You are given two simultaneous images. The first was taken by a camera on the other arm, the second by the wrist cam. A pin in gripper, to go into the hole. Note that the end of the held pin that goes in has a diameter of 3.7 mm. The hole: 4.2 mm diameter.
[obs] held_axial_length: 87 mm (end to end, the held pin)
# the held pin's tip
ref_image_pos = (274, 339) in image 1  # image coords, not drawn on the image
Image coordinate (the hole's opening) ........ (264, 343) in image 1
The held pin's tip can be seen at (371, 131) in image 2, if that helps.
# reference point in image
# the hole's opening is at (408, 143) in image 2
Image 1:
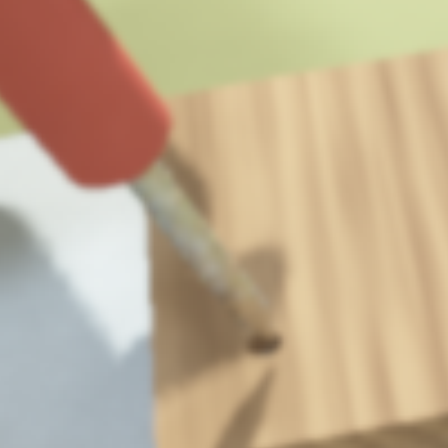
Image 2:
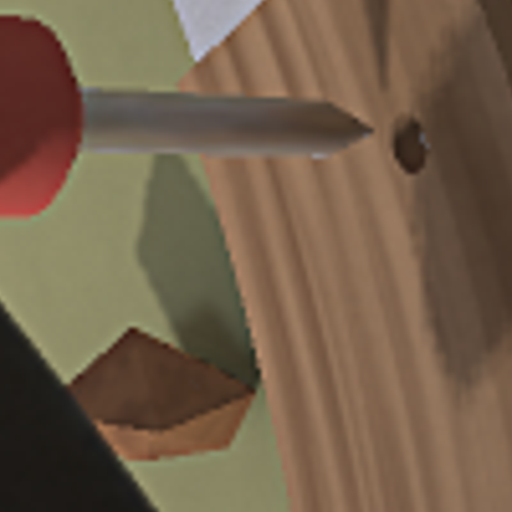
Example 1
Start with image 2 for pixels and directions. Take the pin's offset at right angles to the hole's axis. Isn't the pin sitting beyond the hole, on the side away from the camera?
Yes

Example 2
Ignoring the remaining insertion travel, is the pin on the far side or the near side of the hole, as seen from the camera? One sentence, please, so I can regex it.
It is on the far side.

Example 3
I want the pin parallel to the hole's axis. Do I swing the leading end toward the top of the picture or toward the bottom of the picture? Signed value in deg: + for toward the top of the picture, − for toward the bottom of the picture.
10

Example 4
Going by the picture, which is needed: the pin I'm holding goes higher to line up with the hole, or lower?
lower

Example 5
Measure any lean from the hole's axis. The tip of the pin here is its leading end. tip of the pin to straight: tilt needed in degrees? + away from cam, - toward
-14°

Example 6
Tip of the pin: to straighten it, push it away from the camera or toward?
Toward
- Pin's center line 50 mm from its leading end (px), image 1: (10, 9)
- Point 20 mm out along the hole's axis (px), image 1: (224, 201)
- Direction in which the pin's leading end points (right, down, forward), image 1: [0.30, 0.49, 0.82]
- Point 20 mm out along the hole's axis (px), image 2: (189, 207)
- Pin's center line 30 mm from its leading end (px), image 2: (60, 118)
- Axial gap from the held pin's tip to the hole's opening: 2 mm
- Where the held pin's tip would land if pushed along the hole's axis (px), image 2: (390, 125)
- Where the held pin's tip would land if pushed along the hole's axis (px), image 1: (277, 352)

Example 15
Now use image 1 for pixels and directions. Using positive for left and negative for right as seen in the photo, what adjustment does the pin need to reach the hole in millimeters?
+1 mm

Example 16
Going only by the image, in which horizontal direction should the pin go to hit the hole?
Leftward

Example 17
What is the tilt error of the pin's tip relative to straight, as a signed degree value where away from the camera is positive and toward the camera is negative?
+6°

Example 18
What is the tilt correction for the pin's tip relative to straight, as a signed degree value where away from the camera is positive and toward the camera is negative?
-6°
